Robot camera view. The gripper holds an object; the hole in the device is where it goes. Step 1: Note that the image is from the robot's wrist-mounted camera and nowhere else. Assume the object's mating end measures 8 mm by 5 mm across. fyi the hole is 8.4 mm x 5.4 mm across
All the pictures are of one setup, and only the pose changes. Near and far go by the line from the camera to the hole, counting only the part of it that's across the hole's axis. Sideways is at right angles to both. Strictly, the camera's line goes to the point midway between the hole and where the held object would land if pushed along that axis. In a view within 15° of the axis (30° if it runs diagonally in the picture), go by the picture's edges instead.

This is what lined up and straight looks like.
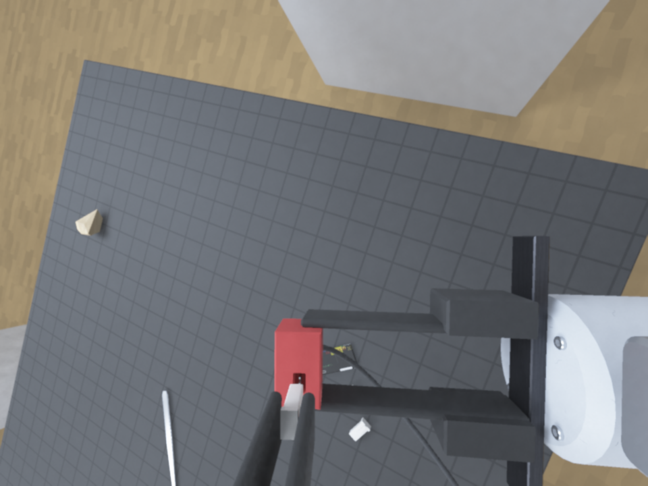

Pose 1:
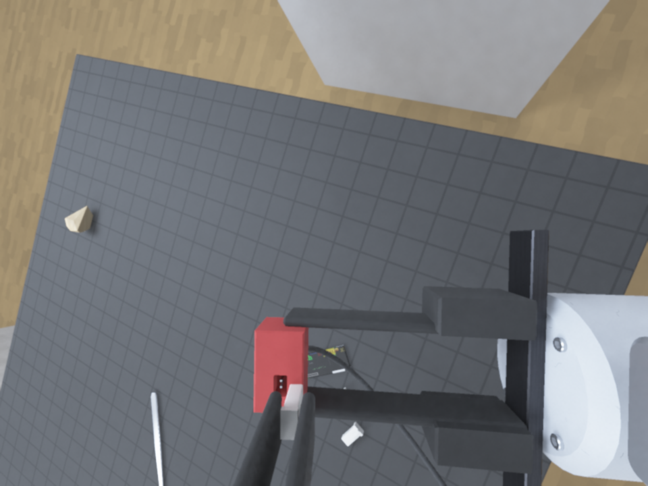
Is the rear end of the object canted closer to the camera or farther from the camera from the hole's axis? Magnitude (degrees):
0.0°

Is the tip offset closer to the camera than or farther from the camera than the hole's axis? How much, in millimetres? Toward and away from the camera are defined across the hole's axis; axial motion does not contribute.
farther, 1 mm

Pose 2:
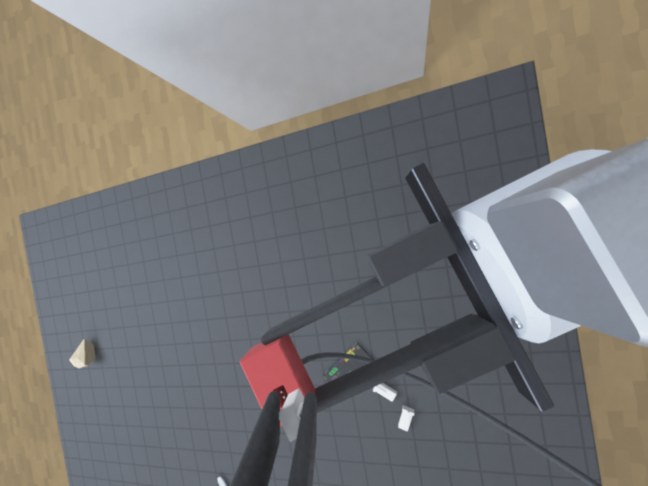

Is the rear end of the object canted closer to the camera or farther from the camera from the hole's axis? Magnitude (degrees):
closer, 5.6°

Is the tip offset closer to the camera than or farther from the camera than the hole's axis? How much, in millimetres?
closer, 6 mm

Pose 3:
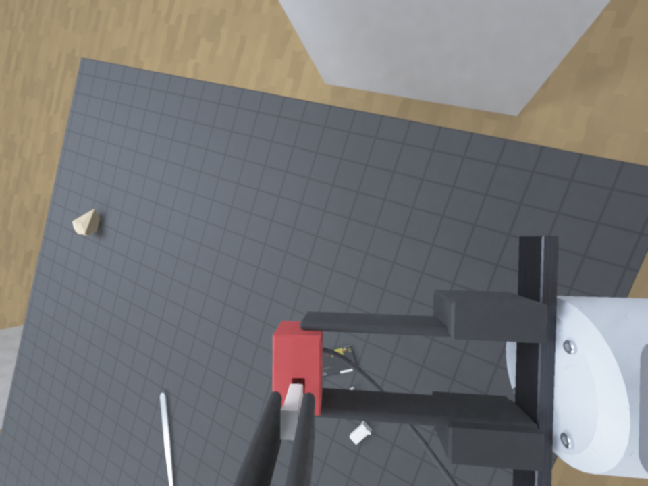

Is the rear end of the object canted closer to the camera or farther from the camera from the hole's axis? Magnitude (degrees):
0.0°

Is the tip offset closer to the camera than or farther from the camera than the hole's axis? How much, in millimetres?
0 mm

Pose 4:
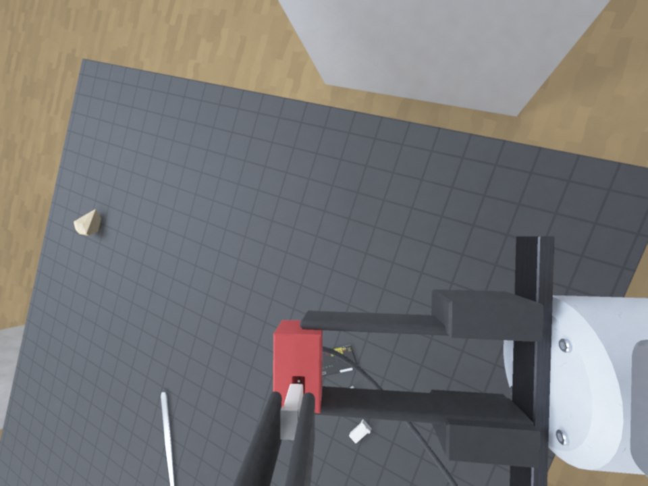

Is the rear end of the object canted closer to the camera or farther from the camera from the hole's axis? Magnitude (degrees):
0.0°

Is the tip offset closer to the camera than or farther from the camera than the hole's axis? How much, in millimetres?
0 mm

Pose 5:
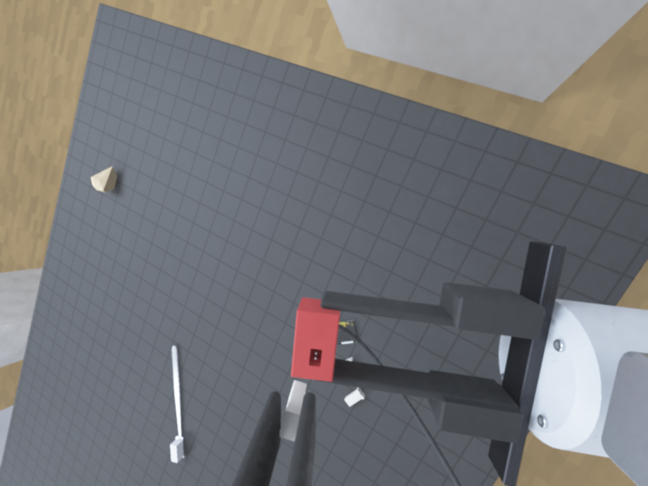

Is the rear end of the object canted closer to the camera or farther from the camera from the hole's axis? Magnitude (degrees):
closer, 0.6°

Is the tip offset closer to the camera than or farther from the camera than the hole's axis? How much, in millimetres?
farther, 3 mm

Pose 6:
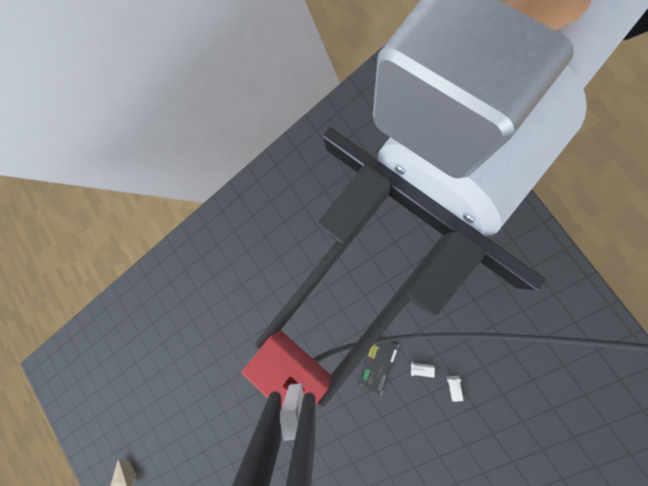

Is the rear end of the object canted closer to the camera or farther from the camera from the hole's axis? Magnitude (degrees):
farther, 7.9°

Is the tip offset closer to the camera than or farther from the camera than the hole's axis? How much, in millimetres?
closer, 1 mm

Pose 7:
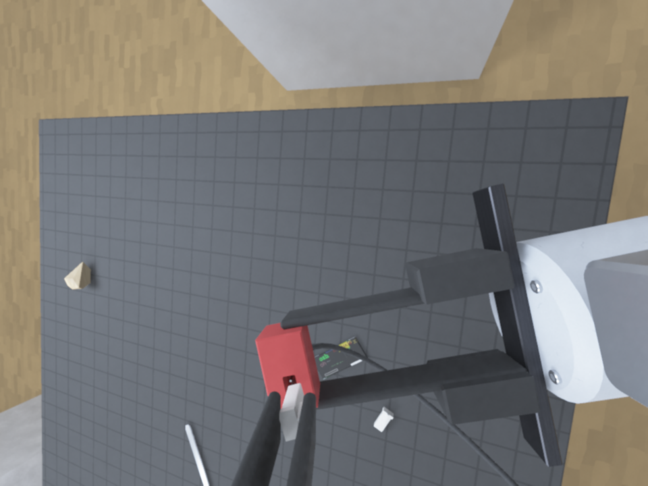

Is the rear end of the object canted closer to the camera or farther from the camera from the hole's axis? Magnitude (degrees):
0.0°

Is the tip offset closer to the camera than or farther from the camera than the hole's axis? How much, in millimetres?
closer, 1 mm
